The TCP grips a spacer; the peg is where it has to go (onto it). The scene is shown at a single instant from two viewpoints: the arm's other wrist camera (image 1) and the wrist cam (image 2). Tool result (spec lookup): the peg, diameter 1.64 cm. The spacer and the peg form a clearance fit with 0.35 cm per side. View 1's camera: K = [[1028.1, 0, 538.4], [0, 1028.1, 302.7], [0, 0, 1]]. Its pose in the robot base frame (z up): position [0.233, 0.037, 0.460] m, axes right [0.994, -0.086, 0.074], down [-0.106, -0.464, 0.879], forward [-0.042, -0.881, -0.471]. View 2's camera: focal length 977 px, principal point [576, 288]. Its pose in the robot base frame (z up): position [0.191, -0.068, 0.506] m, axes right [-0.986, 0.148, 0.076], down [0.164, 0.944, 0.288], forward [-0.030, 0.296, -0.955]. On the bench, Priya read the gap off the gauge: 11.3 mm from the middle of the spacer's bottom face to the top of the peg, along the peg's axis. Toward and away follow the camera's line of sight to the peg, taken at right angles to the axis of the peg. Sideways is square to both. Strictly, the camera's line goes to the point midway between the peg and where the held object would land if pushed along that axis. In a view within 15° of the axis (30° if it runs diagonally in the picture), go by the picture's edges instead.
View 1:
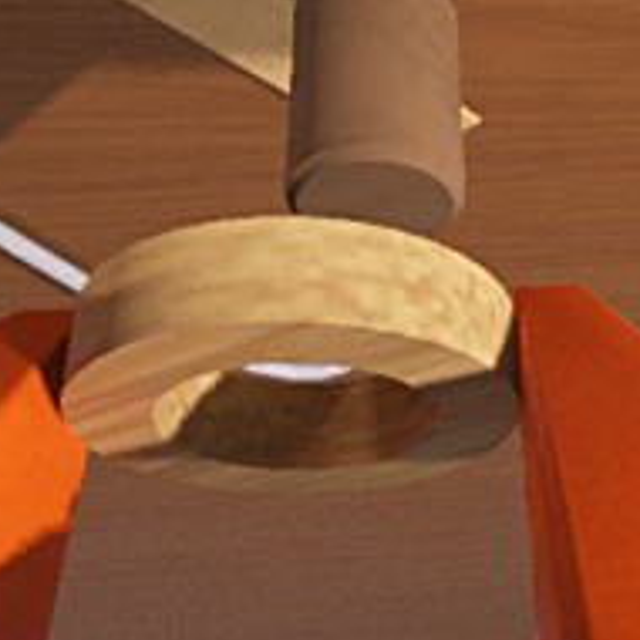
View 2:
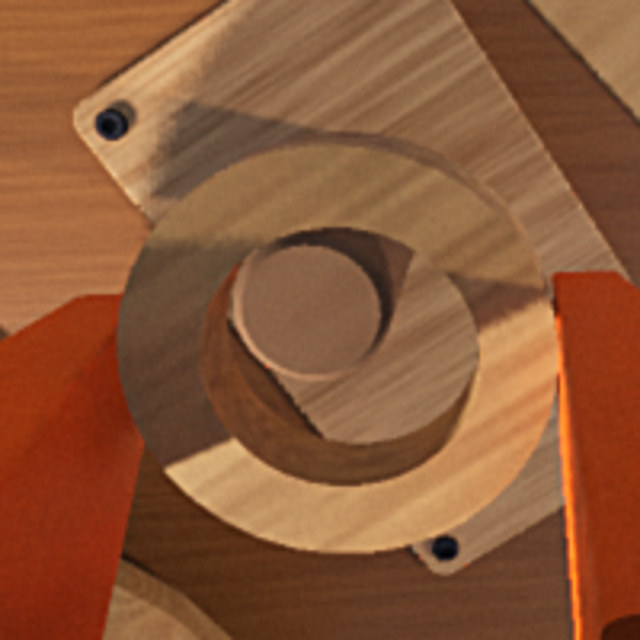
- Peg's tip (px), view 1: [376, 207]
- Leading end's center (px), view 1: [304, 329]
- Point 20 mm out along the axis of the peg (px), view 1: [376, 411]
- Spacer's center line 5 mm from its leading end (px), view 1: [302, 382]
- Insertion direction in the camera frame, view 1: [-0.07, -0.88, 0.47]
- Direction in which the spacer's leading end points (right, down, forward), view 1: [-0.07, -0.88, 0.47]
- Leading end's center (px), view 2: [356, 328]
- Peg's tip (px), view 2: [311, 311]
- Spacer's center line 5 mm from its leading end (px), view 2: [348, 346]
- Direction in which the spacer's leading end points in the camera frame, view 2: [-0.08, -0.29, 0.95]
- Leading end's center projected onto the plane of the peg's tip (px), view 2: [371, 292]
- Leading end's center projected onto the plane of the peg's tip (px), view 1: [308, 220]
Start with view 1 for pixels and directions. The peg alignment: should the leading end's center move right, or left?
Right
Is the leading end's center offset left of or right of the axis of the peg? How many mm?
6.0 mm left
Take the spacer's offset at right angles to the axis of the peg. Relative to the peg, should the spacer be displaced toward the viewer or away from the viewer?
Toward the viewer
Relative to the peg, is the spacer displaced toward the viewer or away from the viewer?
Away from the viewer
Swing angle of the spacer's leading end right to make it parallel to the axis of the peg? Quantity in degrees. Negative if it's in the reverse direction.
0
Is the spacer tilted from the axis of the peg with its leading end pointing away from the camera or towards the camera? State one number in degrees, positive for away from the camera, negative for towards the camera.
0
